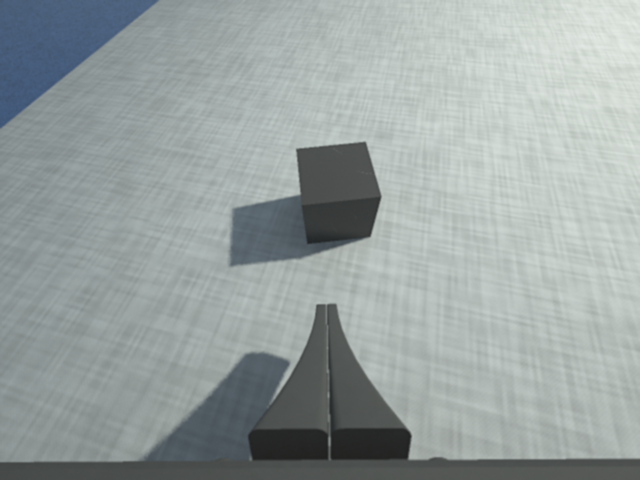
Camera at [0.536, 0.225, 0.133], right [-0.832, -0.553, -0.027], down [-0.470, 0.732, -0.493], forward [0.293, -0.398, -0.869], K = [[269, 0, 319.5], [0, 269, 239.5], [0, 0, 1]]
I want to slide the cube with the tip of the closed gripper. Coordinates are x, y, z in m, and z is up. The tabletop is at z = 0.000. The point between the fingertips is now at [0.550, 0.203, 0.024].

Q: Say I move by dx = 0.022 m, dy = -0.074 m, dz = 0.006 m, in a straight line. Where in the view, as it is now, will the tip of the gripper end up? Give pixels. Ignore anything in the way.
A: [368, 170]

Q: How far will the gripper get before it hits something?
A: About 0.049 m

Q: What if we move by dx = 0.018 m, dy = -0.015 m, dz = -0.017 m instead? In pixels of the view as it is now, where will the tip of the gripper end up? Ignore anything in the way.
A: [313, 281]
